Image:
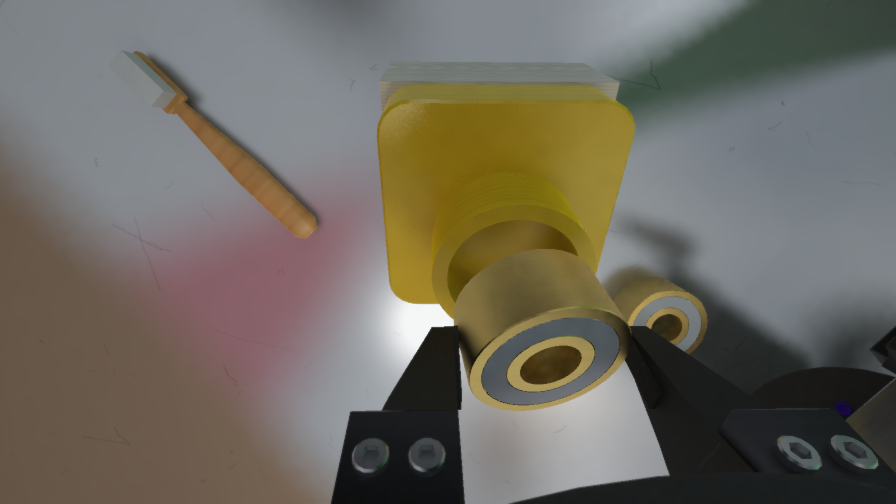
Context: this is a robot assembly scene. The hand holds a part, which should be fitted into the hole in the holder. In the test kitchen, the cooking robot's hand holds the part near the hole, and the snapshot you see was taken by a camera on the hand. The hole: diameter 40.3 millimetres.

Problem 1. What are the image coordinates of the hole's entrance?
[512, 277]

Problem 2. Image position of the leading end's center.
[524, 306]

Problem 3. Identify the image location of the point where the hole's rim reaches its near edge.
[498, 222]

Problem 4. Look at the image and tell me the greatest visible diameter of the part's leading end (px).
147

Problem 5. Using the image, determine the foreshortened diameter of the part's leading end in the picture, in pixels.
94

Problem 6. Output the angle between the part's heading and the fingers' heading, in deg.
11

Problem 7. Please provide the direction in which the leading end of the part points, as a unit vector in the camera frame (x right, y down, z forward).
[-0.17, -0.64, 0.75]

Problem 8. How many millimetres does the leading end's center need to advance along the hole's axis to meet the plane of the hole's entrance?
15.5 mm

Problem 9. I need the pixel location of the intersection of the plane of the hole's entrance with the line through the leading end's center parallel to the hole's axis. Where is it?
[515, 272]

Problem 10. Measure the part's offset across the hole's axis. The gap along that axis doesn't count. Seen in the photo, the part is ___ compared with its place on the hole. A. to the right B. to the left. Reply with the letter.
A

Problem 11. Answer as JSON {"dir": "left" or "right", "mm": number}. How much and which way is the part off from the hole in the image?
{"dir": "right", "mm": 1.2}

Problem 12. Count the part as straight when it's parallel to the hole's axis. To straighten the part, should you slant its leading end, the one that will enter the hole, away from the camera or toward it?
away

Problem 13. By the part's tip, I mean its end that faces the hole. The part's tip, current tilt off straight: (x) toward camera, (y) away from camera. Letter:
x

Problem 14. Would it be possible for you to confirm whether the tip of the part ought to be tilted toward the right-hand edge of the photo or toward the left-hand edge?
It ought to be tilted toward the right-hand edge.

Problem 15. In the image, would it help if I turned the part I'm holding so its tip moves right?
Yes

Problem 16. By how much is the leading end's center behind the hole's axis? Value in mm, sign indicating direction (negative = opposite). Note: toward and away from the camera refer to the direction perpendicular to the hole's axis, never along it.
-1.9
